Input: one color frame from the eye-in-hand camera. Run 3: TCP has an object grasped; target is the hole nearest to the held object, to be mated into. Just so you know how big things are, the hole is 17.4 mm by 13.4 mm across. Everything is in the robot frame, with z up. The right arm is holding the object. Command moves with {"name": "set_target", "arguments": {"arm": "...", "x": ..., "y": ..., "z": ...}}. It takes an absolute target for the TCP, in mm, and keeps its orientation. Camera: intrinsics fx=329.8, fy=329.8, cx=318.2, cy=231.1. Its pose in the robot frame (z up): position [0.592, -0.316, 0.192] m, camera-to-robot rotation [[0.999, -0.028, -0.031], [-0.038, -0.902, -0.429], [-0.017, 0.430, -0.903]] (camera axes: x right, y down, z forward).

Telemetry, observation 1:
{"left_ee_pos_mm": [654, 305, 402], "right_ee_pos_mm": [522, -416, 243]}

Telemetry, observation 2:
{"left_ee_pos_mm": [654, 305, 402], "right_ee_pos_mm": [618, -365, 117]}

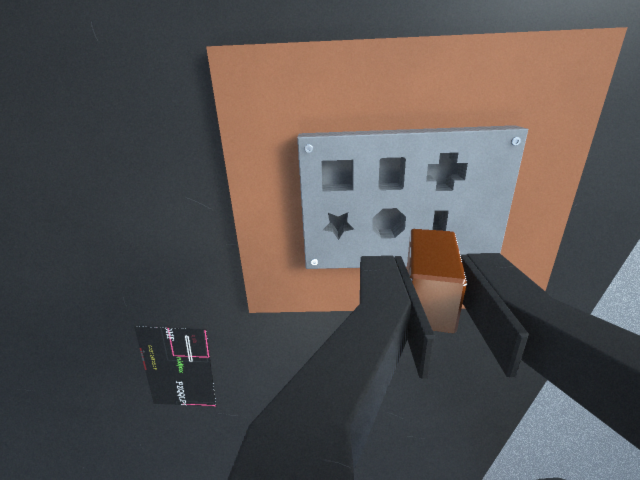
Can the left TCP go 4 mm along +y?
{"name": "set_target", "arguments": {"arm": "left", "x": 654, "y": 309, "z": 402}}
